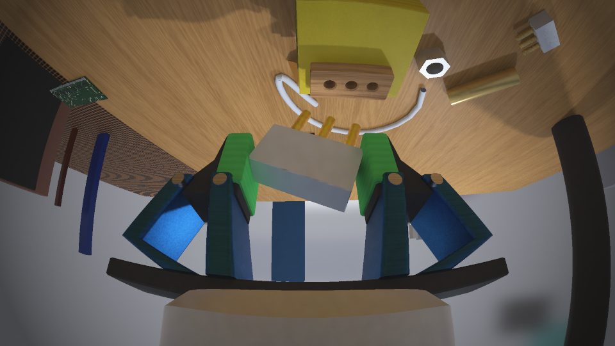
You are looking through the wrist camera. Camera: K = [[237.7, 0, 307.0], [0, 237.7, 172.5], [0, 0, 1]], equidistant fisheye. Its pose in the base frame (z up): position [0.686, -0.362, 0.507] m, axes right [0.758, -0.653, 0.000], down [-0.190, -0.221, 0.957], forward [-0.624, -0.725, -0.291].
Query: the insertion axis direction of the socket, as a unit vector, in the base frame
[-0.08, -0.09, -0.99]
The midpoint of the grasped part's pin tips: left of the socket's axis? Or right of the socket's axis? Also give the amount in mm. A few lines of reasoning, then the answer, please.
Leading end at (330, 120), socket at (351, 86)
Gap along the axis ≈ 26.8 mm
Pushed straight in, it lands at (327, 80)
Its miss has a component of 22.7 px left
Scale that way ≈ 1.86 px/mm
Offset = 22.7 / 1.86 = 12.2 mm
So: Left, 12.2 mm
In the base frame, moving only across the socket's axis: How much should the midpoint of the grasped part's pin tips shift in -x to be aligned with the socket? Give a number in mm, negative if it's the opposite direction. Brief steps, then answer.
Move right ≈ 12.2 mm, along [0.87, -0.50, -0.02]
Move away from the camera ≈ 6.1 mm, along [-0.49, -0.86, 0.12]
x: 12.2 × 0.87 + 6.1 × -0.49 = 7.6 mm
So: -7.6
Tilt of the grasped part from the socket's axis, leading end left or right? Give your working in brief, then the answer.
Leading end at (330, 120)
30 mm back along its center line: (308, 163)
If it were straight, that would be at (334, 180)
The difference has a component of 22.3 px left
At about 2.55 px/mm, that's 22.3 / 2.55 = 8.7 mm
Its back end leans asin(8.7 / 30) = 17° that way, so its leading end points right
So: Right
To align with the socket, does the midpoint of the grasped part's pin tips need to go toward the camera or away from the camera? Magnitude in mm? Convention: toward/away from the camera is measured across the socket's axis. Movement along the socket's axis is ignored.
Away, 6.1 mm
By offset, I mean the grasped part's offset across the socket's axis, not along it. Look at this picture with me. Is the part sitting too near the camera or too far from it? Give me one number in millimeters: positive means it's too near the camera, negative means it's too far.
+6.1 mm
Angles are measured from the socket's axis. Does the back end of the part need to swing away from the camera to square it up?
Yes
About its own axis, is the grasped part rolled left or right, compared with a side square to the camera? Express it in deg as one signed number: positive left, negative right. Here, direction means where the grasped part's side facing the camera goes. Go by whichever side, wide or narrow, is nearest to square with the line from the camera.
16
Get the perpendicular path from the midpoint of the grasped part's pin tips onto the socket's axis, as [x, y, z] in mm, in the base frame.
[7.5, -11.4, 0.5]
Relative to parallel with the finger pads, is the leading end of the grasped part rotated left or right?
Right
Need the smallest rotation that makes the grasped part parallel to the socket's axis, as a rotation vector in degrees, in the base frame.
[27, 4, -3]
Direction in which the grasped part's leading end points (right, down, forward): [0.35, -0.69, 0.63]
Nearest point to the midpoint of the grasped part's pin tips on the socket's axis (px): (357, 125)
